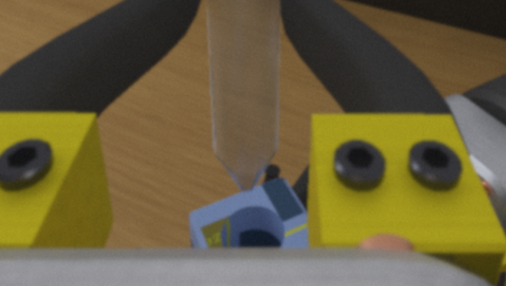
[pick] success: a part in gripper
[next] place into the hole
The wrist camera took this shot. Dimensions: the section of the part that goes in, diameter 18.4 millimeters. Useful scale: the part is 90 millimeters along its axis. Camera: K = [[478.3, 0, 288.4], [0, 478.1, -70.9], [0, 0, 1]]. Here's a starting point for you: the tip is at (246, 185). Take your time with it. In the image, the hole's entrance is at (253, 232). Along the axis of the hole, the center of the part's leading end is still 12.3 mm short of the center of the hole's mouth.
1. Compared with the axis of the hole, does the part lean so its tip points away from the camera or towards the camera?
away
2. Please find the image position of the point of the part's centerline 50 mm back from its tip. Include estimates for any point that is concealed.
(244, 45)
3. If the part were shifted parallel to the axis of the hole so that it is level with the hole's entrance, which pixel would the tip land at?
(247, 217)
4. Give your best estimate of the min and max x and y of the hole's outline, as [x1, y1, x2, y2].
[221, 205, 284, 262]
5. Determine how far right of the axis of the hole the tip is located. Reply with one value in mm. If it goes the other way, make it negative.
-1.6
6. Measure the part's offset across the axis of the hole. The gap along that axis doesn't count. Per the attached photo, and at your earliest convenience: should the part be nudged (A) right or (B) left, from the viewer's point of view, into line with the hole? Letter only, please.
A
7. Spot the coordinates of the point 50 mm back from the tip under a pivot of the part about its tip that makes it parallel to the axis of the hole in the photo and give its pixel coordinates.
(244, 35)
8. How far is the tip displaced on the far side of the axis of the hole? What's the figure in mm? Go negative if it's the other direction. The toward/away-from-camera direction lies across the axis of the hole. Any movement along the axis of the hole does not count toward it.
+5.2
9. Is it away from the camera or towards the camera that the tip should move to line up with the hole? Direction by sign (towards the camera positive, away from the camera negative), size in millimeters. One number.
+5.2
